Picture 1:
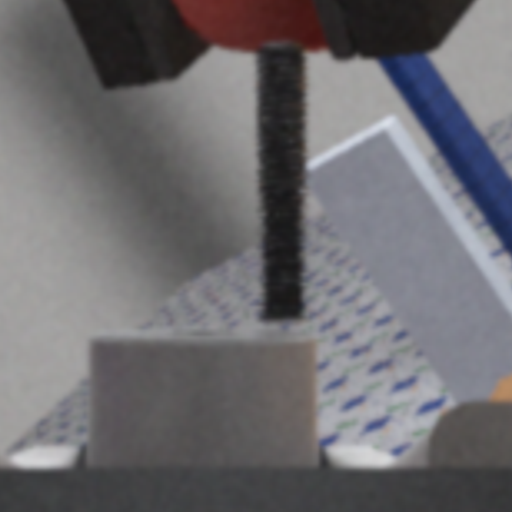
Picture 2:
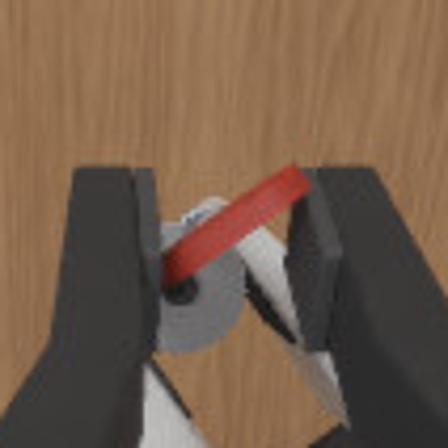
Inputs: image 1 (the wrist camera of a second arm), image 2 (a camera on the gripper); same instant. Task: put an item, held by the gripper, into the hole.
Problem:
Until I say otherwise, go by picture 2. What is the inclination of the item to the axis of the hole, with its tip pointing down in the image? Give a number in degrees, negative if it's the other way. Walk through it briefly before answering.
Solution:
Tip at (197, 225)
30 mm back along its center line: (226, 225)
If it were straight, that would be at (226, 225)
The difference has a component of 0.0 px down in the image
At about 8.91 px/mm, that's 0.0 / 8.91 = 0.0 mm
Its back end leans asin(0.0 / 30) = 0° that way
Answer: 0
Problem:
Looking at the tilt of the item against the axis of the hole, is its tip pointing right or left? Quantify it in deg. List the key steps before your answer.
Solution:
Tip at (197, 225)
30 mm back along its center line: (226, 225)
If it were straight, that would be at (226, 225)
The difference has a component of 0.0 px left
At about 9.0 px/mm, that's 0.0 / 9.0 = 0.0 mm
Its back end leans asin(0.0 / 30) = 0° that way
Answer: 0 deg
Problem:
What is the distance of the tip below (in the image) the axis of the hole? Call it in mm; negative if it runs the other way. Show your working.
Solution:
Tip at (197, 225), hole at (180, 288)
Gap along the axis ≈ 0.6 mm
Pushed straight in, it lands at (197, 225)
Its miss has a component of 62.1 px up in the image
Scale that way ≈ 7.1 px/mm
Offset = 62.1 / 7.1 = 8.7 mm
Answer: -8.7
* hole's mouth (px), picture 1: (202, 332)
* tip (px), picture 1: (283, 322)
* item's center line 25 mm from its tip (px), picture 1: (280, 37)
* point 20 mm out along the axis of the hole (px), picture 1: (202, 90)
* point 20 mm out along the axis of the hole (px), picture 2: (195, 297)
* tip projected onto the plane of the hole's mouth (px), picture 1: (283, 329)
